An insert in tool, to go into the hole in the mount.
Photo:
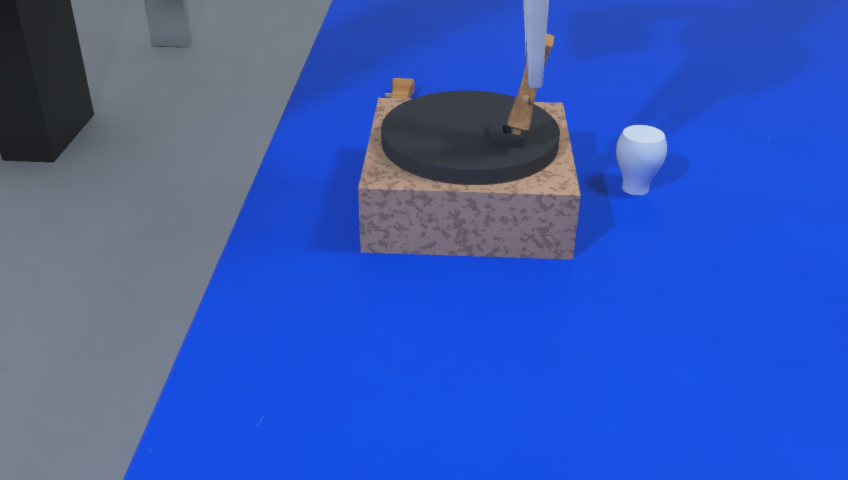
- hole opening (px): x=506, y=129
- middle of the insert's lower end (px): x=516, y=130
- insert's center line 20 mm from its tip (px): x=526, y=96
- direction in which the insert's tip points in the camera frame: [-0.18, 0.81, 0.55]
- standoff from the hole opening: 5.6 mm
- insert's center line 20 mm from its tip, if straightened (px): x=519, y=95
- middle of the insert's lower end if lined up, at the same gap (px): x=507, y=119
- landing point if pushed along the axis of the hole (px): x=516, y=140

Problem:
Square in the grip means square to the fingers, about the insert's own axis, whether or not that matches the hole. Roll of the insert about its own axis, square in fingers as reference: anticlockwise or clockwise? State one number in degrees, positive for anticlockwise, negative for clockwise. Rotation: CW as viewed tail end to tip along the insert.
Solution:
-8

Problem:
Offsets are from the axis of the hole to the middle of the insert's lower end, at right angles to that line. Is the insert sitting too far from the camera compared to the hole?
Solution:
No

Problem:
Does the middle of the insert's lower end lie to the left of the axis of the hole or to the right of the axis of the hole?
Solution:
right

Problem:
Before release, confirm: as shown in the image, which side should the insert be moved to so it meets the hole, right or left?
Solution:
Left
